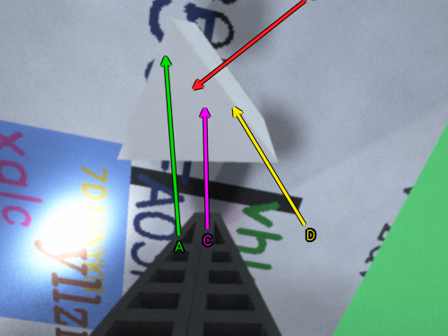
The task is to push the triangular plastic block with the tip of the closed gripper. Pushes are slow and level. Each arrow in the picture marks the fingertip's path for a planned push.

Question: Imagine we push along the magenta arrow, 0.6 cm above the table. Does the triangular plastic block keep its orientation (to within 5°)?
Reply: Yes
